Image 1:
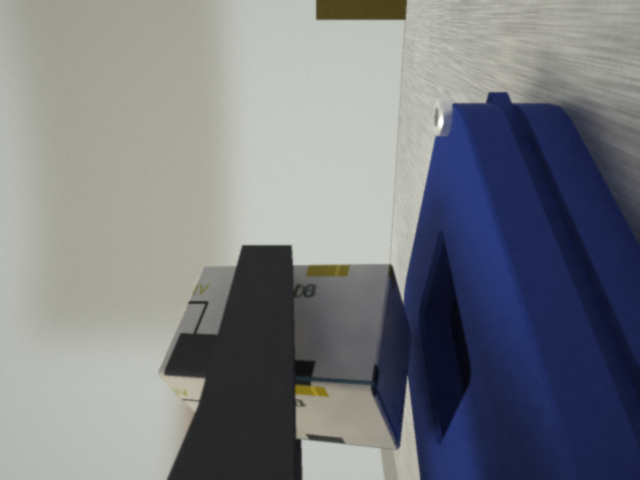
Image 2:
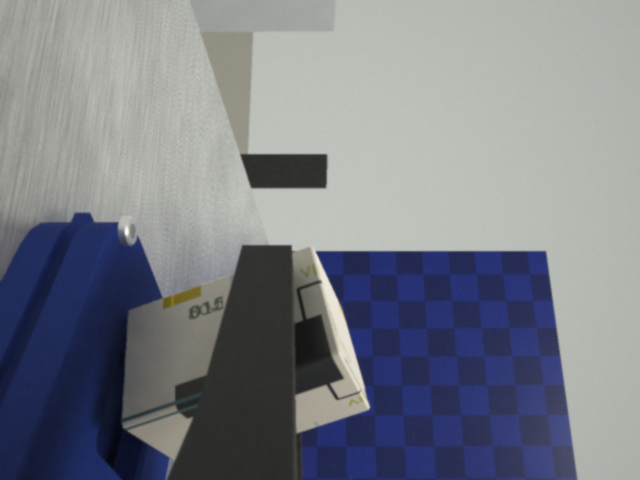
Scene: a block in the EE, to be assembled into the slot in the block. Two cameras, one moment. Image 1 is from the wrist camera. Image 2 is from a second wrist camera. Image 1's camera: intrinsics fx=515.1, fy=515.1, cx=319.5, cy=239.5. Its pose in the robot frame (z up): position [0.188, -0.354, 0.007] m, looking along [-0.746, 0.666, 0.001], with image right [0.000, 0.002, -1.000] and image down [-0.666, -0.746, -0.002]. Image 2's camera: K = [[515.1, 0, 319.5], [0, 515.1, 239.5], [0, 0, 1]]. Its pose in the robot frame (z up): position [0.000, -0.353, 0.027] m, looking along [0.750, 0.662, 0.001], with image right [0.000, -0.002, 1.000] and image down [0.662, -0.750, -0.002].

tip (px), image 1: [396, 357]
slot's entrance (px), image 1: [439, 338]
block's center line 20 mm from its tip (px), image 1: [297, 352]
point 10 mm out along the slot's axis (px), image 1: [383, 338]
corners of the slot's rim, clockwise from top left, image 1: [441, 230], [470, 372], [437, 443], [418, 316]
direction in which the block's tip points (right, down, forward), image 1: [0.94, -0.03, -0.34]
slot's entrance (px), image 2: [134, 406]
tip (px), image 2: [158, 390]
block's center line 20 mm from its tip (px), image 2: [247, 359]
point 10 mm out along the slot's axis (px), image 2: [180, 405]
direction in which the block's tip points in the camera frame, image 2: [-0.94, 0.33, 0.07]
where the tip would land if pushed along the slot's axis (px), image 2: [125, 390]
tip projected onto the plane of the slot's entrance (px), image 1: [432, 357]
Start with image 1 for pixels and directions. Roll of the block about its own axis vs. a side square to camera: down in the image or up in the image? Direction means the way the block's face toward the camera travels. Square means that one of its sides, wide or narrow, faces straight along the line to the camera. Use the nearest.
up
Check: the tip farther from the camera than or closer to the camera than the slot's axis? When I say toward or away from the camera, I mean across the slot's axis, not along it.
farther
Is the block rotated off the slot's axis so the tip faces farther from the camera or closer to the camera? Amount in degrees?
20° closer
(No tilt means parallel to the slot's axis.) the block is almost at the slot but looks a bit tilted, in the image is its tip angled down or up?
its tip is angled down.
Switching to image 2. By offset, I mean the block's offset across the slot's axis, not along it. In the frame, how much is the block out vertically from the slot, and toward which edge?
3.2 mm, toward the top edge
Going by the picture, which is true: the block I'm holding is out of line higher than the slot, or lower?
higher
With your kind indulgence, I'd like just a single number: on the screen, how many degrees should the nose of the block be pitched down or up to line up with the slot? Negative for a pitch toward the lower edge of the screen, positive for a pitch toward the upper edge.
+17°
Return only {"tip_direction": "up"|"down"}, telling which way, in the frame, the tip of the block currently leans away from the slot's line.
{"tip_direction": "down"}
